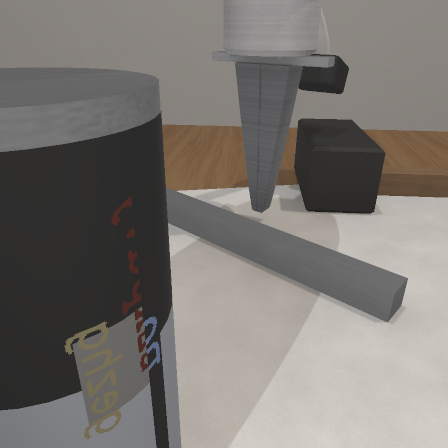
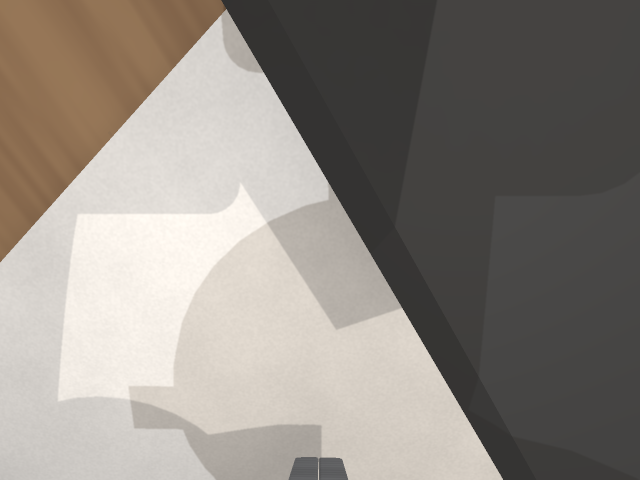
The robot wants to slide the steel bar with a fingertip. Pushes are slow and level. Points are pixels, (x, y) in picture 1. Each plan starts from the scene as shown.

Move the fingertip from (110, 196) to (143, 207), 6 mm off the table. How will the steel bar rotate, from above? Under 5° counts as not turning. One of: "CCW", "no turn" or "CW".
no turn

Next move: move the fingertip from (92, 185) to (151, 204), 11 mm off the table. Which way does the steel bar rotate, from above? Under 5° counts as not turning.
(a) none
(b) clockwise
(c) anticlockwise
a

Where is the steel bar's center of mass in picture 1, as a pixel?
(234, 232)

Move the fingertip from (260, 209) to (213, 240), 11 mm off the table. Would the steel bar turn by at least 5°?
Yes.

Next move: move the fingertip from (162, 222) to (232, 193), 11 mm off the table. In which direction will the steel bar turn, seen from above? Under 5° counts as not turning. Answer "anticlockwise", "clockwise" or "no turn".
clockwise

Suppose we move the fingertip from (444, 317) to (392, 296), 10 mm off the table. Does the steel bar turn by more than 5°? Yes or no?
No
